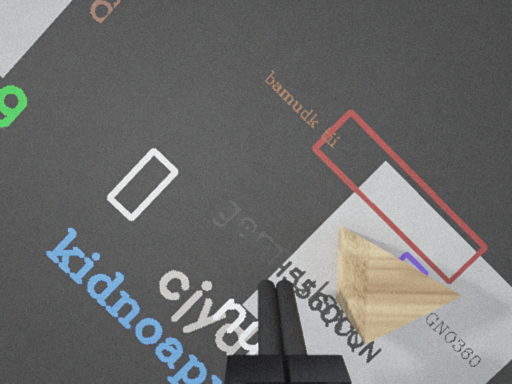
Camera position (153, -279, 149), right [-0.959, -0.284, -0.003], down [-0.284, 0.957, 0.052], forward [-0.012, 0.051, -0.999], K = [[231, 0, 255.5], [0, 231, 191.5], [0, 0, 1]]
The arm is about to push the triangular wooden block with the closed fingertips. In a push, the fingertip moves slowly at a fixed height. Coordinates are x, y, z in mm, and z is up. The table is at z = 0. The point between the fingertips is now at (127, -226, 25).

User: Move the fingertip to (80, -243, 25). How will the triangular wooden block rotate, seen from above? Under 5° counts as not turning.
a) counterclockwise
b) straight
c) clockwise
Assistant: b

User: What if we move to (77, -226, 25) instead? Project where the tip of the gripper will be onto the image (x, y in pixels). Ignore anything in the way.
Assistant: (362, 311)

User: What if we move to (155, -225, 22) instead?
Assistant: (226, 271)

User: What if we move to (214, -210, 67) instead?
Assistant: (45, 312)

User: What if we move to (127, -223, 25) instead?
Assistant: (273, 291)
